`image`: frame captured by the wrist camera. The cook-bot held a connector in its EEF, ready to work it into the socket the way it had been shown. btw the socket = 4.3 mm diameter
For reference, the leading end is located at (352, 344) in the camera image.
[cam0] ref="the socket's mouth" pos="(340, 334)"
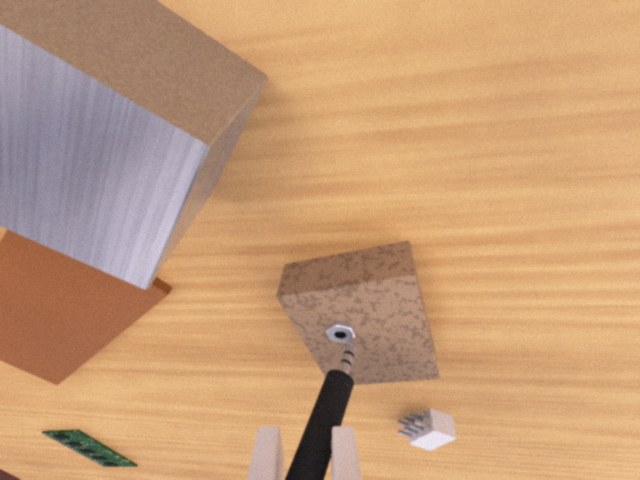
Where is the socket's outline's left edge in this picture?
(334, 334)
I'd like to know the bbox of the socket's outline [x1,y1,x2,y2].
[334, 331, 346, 338]
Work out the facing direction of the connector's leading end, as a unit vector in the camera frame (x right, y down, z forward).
[0.35, -0.53, 0.77]
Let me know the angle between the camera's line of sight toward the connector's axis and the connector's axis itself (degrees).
52
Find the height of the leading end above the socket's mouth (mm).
1.4
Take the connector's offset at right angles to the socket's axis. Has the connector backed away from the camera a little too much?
Yes
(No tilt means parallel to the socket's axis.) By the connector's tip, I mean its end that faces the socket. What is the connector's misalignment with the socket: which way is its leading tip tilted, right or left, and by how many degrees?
Right, 14 degrees
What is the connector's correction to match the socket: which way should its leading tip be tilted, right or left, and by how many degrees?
Left, 14 degrees
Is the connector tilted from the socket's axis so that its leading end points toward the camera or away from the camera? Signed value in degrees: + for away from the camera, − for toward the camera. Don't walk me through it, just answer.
5
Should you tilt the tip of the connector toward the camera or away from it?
toward
